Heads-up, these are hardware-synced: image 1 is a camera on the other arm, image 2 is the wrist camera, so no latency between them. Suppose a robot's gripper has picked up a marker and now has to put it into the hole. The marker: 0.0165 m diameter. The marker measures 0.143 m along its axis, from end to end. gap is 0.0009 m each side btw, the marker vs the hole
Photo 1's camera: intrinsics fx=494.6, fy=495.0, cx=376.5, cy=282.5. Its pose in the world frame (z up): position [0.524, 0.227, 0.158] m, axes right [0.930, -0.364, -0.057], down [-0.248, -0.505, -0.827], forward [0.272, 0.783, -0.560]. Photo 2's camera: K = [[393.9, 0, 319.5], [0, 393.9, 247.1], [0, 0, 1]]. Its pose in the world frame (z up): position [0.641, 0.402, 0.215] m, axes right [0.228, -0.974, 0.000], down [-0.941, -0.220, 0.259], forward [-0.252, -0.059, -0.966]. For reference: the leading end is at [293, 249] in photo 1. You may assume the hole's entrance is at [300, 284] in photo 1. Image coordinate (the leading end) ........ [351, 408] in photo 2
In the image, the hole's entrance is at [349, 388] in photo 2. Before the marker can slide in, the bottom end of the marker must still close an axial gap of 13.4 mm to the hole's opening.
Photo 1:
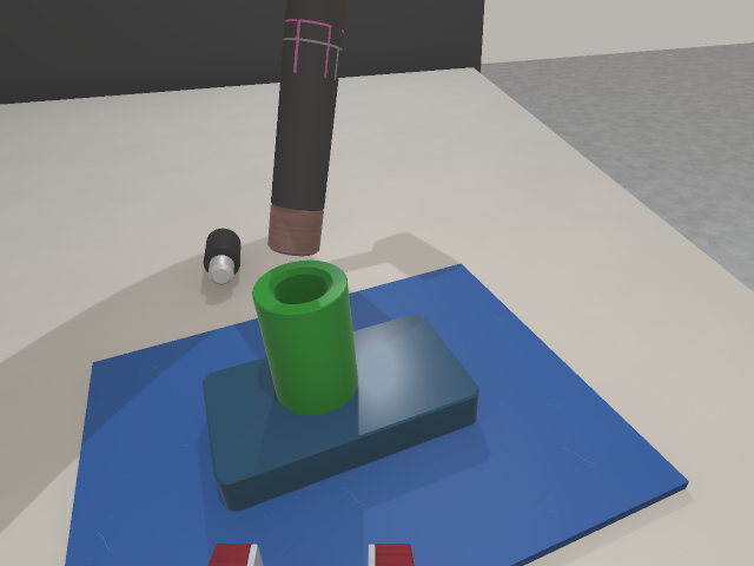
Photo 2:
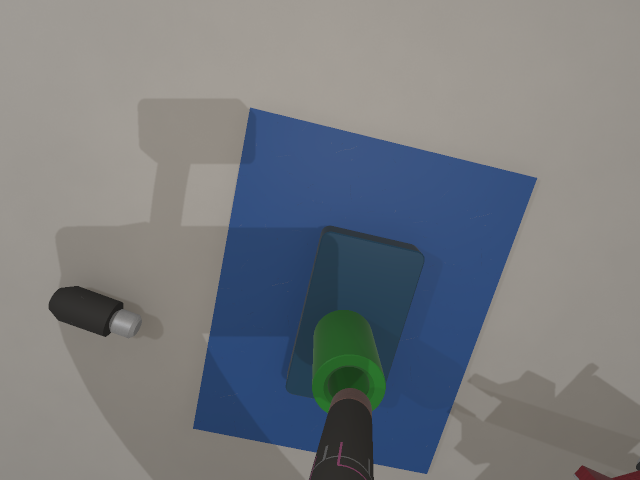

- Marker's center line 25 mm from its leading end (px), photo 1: [301, 170]
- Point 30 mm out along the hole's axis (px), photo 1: [285, 202]
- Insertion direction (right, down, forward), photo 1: [0.06, 0.83, 0.56]
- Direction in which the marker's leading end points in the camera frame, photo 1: [-0.14, 0.94, 0.30]
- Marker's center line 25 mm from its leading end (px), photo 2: [347, 433]
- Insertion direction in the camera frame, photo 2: [0.00, -0.26, 0.97]
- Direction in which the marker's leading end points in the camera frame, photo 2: [0.12, 0.07, 0.99]
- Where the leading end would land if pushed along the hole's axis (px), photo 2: [348, 388]
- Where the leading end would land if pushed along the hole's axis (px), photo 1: [299, 284]
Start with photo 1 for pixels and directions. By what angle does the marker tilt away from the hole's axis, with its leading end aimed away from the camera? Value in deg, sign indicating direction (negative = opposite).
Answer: -14
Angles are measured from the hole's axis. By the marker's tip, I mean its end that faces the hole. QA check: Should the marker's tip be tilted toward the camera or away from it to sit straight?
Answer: The tip should be tilted 14° away from the camera.
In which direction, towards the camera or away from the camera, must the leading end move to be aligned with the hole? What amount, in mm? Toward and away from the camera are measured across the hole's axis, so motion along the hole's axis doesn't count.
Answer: 0.1 mm towards
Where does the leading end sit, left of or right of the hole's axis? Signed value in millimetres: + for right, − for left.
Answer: -0.1
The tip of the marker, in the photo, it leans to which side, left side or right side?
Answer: left
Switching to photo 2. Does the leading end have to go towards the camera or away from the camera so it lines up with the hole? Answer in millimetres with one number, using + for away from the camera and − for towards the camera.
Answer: 0.0
